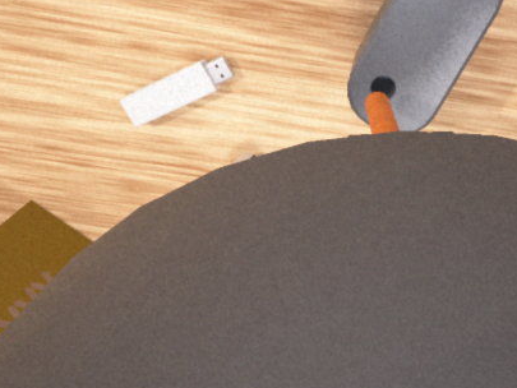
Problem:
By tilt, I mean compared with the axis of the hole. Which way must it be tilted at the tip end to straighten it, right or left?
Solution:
right
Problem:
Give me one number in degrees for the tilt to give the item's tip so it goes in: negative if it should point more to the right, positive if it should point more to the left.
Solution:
-6°
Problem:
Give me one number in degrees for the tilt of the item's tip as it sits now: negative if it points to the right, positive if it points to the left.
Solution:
+6°
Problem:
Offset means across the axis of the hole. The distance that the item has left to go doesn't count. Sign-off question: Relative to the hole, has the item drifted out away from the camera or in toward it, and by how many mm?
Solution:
Out away from the camera, 1 mm
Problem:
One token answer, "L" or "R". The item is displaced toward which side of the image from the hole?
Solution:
L
